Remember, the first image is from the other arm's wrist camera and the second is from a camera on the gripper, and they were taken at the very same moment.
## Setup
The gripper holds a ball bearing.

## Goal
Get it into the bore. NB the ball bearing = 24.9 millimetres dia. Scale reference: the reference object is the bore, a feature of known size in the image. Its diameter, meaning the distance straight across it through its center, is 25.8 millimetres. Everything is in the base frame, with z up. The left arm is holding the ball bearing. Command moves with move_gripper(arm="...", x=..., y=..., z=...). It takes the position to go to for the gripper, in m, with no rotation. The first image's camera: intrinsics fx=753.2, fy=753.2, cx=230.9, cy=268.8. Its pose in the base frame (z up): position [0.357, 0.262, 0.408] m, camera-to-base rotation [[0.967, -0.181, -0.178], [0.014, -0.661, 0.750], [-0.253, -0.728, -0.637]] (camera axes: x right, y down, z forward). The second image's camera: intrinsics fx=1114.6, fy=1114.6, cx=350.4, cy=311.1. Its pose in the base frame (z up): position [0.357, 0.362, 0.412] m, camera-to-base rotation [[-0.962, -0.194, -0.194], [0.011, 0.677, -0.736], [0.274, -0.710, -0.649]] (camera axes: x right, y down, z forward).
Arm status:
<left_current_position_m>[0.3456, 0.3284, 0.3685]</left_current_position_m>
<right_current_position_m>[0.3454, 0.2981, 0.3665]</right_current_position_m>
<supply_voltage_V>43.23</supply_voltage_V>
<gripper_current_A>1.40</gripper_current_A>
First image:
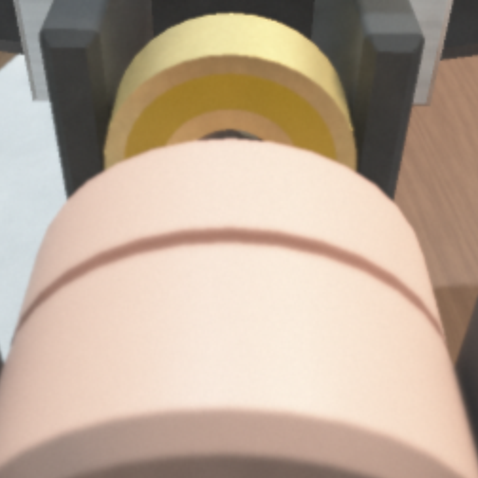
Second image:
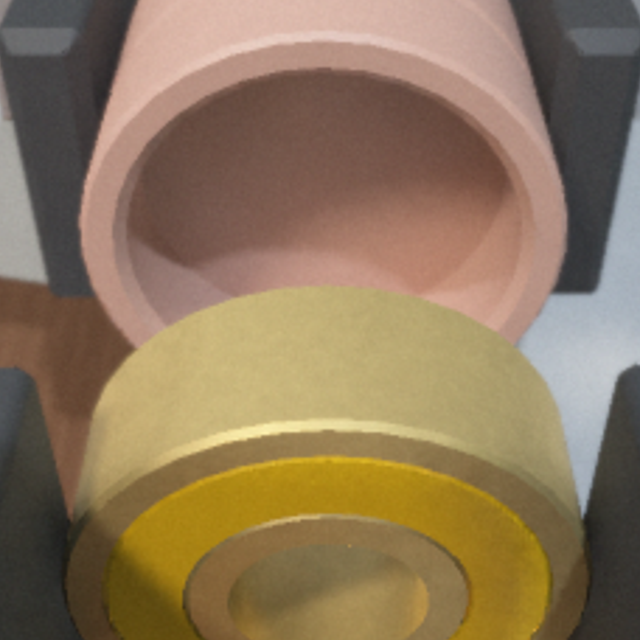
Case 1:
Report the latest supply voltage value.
43.23 V
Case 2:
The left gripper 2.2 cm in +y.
move_gripper(arm="left", x=0.3456, y=0.3504, z=0.3685)
